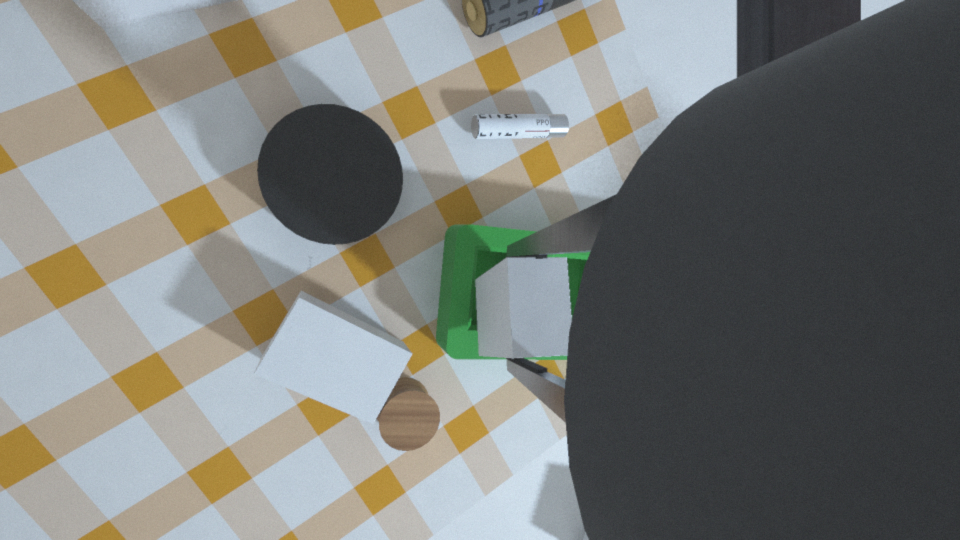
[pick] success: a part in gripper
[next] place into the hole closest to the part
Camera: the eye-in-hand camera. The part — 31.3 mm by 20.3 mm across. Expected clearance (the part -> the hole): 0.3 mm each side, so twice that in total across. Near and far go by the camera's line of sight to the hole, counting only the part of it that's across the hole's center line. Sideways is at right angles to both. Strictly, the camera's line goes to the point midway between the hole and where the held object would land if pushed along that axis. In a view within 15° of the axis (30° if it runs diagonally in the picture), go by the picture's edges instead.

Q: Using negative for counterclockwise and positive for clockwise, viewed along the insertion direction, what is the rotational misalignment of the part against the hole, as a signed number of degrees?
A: -4°
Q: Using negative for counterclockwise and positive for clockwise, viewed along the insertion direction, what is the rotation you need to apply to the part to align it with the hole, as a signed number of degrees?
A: +4°
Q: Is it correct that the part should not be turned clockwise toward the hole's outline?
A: No
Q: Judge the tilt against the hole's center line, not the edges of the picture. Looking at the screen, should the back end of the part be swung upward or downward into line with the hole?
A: downward
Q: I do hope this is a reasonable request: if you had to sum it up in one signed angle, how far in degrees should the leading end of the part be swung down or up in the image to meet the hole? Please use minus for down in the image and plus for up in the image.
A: +11°
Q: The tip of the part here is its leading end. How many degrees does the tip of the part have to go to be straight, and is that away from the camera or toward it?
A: 12°, toward the camera
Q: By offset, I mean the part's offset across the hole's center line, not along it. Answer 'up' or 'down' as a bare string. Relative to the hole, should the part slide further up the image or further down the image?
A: up
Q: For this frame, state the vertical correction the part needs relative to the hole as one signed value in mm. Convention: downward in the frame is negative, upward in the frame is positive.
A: +10.1 mm
